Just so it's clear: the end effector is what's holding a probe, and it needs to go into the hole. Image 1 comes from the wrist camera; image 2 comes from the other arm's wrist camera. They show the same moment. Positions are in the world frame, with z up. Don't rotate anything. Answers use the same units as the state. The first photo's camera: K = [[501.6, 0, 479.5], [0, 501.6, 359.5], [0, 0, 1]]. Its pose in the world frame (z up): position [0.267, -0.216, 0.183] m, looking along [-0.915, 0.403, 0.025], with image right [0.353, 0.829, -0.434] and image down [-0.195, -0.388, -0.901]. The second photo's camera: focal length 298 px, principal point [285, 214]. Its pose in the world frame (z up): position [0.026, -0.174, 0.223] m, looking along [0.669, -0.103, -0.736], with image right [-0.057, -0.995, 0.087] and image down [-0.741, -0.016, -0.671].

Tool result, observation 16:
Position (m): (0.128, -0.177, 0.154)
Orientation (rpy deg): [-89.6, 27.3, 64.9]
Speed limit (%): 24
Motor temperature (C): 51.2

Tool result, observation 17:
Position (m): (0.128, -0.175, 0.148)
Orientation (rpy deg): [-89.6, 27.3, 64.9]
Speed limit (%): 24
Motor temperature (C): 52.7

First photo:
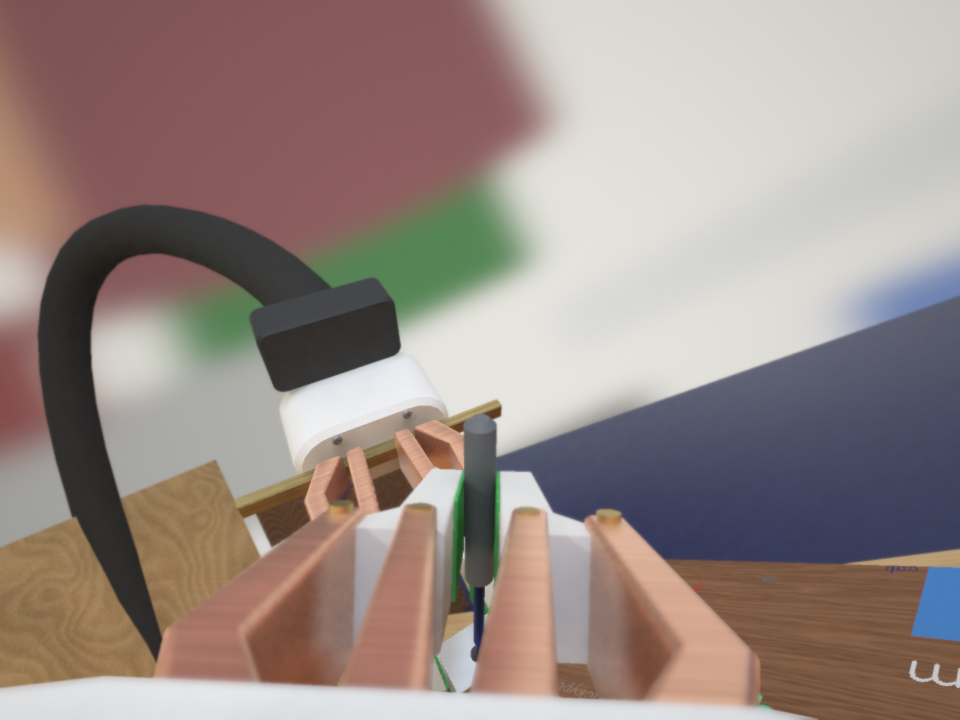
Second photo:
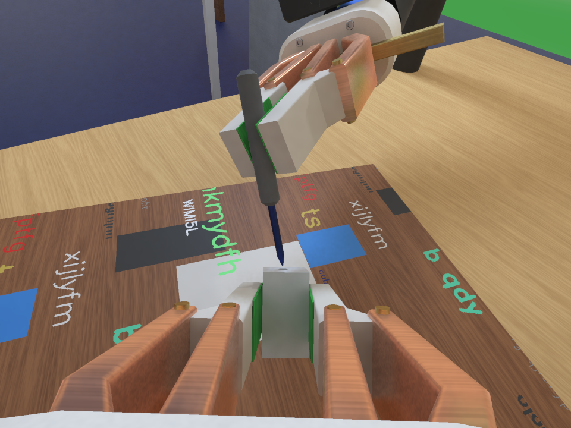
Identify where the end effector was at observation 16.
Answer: (0.128, -0.177, 0.154)
